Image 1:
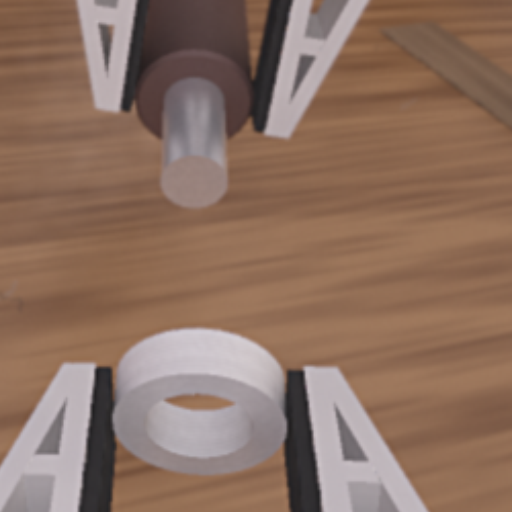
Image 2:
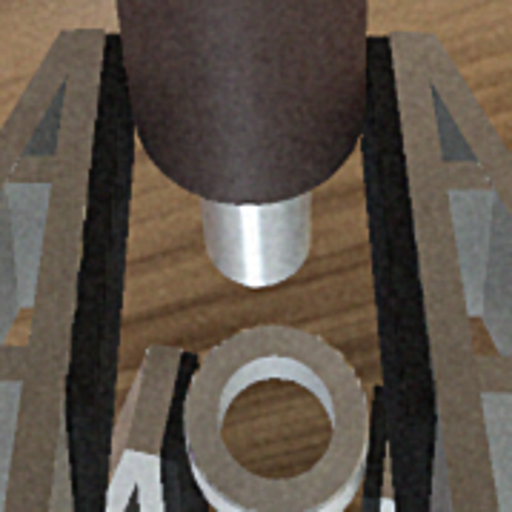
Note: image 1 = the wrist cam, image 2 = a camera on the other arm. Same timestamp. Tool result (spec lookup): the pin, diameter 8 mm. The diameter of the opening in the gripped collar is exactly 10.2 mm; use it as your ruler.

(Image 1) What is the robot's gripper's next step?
Tilt the gripped collar's tail end 5.7° toward the camera, pivoting on its leading end. Then slide it straight on.
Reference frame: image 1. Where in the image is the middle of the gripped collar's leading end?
(199, 380)
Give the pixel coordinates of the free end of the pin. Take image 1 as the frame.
(194, 182)
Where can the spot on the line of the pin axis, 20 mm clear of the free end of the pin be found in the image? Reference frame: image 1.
(194, 302)
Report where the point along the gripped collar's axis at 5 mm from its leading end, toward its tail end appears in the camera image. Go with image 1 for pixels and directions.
(199, 424)
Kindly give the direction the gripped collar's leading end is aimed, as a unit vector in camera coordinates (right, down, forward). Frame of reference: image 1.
[0.09, -0.63, 0.77]
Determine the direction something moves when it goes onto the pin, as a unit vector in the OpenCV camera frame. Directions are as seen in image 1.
[0.07, -0.55, 0.83]
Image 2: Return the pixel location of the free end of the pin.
(257, 235)
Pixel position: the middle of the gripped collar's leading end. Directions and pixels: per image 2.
(276, 416)
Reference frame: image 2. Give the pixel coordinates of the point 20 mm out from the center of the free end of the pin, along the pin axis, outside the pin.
(266, 363)
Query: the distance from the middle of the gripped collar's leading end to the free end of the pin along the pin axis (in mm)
30.2 mm
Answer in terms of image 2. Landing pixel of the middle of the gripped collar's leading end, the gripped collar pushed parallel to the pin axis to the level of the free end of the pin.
(264, 232)
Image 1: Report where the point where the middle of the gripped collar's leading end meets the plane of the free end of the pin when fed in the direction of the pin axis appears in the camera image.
(198, 184)
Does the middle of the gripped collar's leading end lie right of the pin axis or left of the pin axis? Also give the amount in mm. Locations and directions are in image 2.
Right, 0.5 mm
